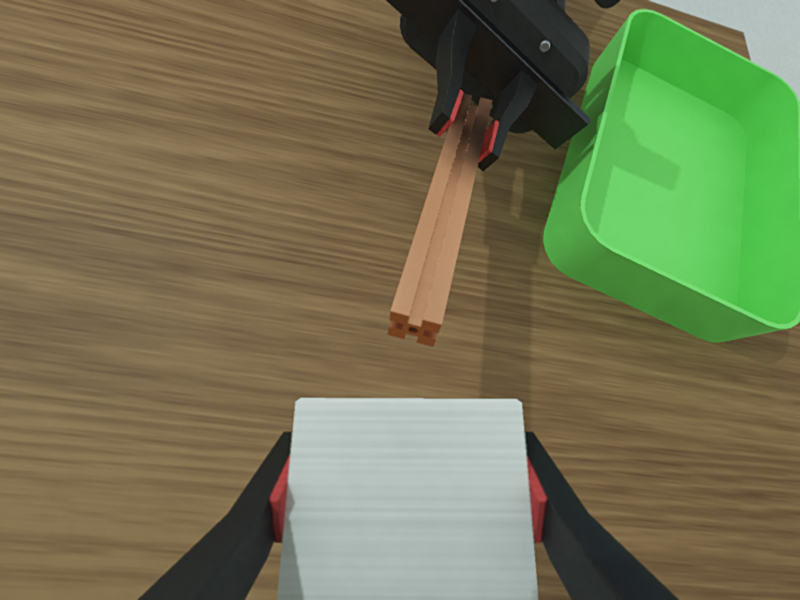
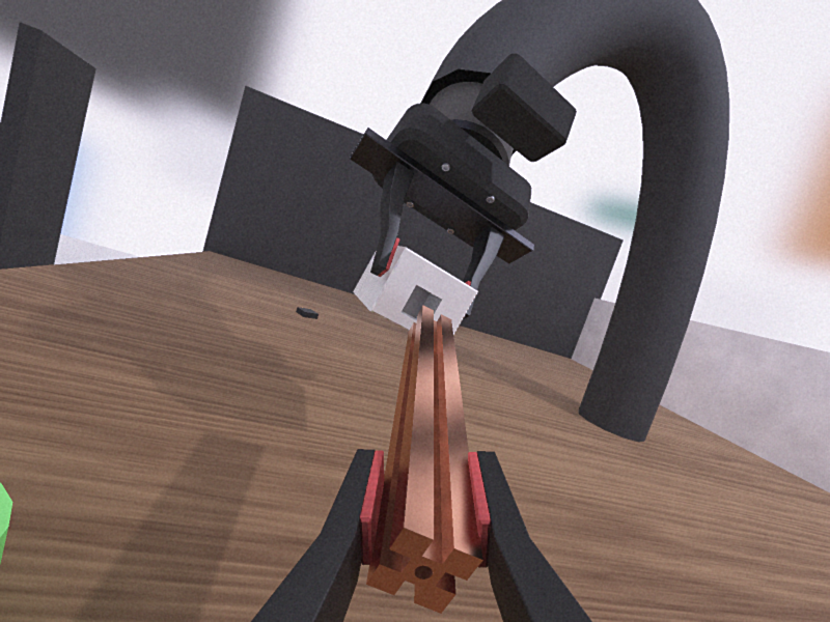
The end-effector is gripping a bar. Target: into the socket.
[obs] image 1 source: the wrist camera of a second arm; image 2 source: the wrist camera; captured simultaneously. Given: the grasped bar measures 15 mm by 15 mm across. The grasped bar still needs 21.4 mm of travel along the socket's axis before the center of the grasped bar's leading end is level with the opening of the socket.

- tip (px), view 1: (413, 330)
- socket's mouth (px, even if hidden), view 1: (413, 403)
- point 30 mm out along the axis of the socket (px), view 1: (413, 296)
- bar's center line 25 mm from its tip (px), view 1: (430, 266)
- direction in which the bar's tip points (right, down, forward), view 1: [-0.24, 0.81, -0.53]
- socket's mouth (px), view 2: (421, 306)
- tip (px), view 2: (429, 325)
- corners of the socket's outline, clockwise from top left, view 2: (416, 284), (442, 299), (426, 326), (400, 312)
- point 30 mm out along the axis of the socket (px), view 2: (442, 318)
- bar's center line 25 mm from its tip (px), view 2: (429, 347)
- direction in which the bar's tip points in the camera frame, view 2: [0.02, -0.32, 0.95]
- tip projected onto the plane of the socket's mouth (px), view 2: (416, 315)
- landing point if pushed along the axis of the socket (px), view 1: (412, 404)
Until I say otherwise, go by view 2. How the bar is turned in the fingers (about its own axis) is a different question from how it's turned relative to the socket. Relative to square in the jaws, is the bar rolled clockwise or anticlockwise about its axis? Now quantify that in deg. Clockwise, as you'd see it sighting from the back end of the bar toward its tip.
27° clockwise
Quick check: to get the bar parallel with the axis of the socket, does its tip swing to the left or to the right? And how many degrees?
19° left
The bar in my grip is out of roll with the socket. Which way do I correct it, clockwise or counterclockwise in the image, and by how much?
Clockwise, by 5°.
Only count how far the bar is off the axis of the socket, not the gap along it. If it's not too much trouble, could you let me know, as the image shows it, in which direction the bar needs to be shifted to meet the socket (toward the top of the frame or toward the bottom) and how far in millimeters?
Toward the top of the frame, 5.0 mm
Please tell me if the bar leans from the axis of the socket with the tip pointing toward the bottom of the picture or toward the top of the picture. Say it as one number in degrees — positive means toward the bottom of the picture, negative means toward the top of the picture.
-6
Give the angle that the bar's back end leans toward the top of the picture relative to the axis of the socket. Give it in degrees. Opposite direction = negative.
-6
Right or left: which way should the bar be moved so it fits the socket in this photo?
right
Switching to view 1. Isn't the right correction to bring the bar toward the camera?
Yes
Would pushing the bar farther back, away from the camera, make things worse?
Yes
